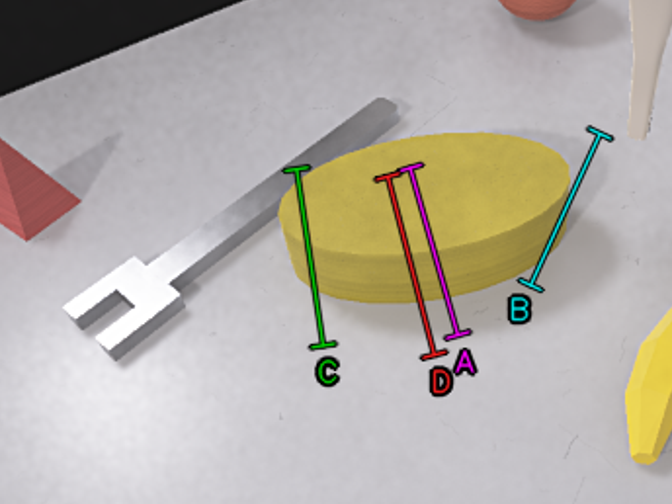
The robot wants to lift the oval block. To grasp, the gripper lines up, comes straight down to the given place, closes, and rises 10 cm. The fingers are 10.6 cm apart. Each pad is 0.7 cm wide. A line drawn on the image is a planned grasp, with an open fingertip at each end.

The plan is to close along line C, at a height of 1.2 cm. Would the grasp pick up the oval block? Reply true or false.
false
